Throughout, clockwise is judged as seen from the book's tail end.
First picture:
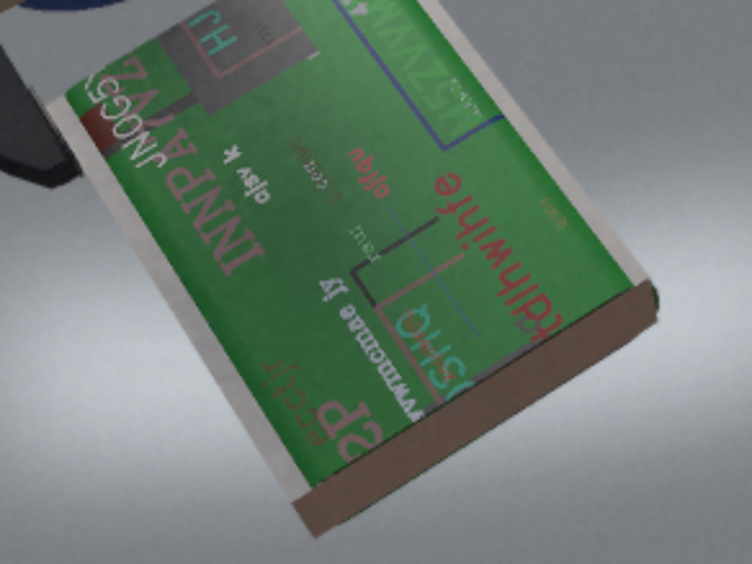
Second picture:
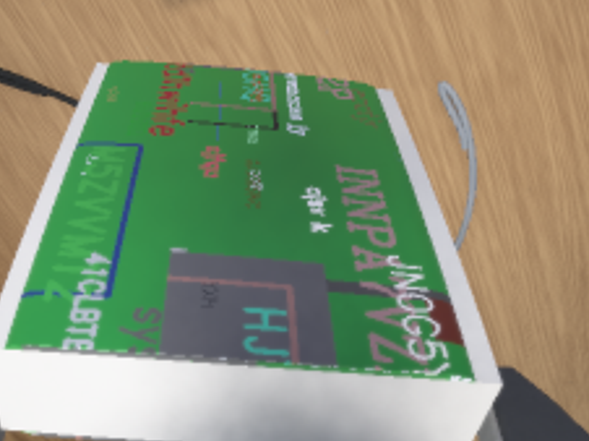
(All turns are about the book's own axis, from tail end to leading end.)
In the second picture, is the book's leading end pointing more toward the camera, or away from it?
Away
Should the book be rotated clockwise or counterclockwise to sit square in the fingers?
Counterclockwise
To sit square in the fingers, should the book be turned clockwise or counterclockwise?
Counterclockwise
